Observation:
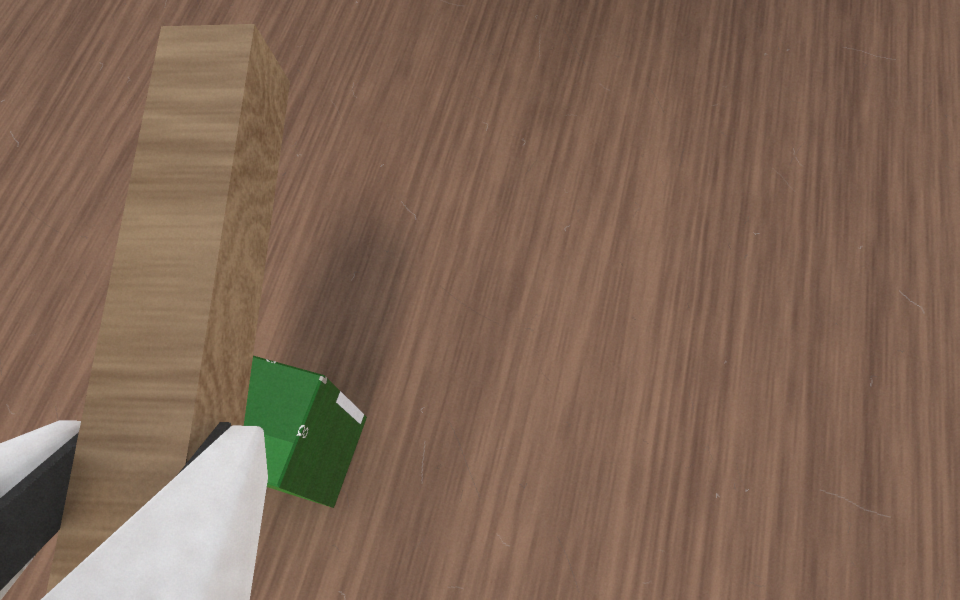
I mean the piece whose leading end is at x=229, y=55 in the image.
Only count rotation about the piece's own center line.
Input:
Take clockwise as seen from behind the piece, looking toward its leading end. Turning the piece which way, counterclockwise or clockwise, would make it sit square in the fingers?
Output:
clockwise
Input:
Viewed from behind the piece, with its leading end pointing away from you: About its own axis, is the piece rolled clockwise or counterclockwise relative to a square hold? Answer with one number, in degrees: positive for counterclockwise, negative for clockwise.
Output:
4
